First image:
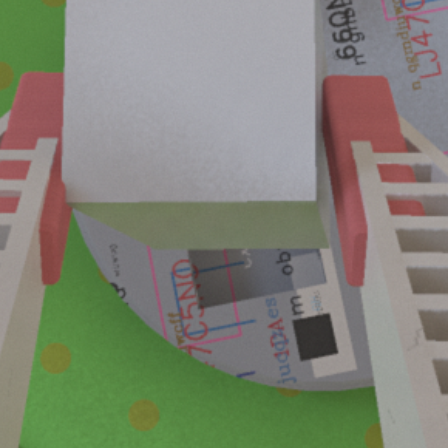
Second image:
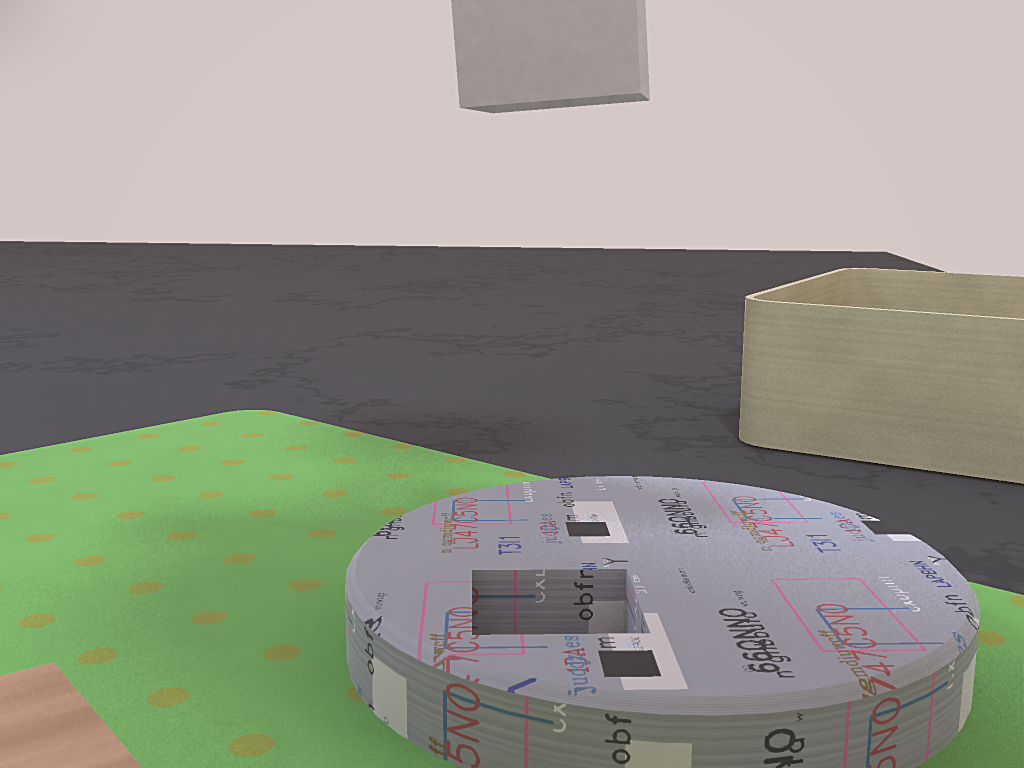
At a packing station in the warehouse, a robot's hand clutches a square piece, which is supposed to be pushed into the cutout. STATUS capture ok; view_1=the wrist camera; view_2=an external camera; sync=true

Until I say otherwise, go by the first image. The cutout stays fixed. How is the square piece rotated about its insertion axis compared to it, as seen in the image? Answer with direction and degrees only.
clockwise 12 degrees
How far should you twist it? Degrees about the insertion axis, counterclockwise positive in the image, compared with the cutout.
+12
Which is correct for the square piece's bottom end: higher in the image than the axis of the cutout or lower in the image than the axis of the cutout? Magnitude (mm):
Higher, 2.6 mm
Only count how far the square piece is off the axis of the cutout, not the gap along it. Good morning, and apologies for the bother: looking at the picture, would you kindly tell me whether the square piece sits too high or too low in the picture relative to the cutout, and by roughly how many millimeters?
Too high, by 2.6 mm
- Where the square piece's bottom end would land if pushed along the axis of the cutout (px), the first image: [247, 220]
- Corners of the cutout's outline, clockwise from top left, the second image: [472, 570], [626, 569], [650, 633], [471, 634]
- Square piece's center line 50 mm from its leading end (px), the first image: [205, 103]
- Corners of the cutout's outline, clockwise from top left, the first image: [173, 181], [299, 156], [327, 283], [198, 309]
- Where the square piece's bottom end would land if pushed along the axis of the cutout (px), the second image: [554, 593]
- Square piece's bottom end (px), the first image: [242, 162]
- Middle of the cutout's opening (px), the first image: [249, 232]
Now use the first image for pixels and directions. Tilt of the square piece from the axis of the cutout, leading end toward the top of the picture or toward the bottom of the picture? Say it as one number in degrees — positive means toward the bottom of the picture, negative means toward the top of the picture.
-1
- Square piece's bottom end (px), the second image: [560, 104]
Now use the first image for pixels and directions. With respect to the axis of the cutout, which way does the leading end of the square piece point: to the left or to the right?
Right
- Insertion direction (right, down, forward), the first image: [0.02, 0.17, 0.98]
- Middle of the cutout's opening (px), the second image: [555, 599]
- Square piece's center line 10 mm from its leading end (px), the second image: [556, 41]
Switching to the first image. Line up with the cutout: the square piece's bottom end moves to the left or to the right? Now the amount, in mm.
Right, 0.5 mm
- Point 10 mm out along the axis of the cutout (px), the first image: [249, 227]
